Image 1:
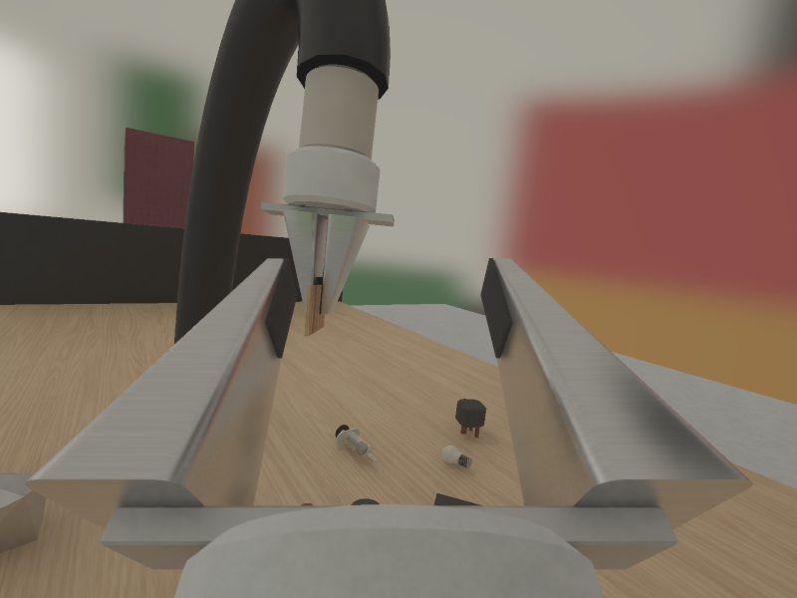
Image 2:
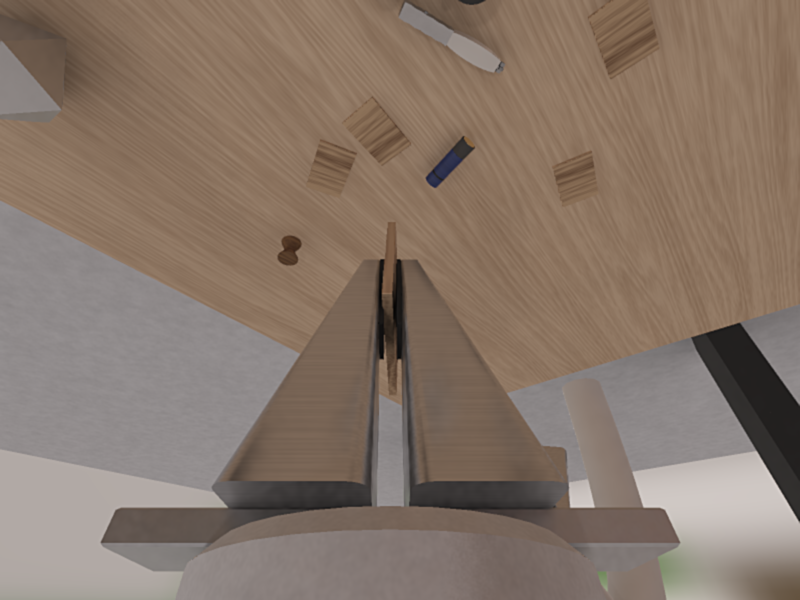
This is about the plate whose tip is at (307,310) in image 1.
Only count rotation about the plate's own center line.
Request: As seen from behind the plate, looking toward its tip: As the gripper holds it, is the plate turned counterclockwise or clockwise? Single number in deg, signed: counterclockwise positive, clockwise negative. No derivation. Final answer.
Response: -2.4
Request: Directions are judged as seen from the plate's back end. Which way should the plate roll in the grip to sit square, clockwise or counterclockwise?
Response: counterclockwise
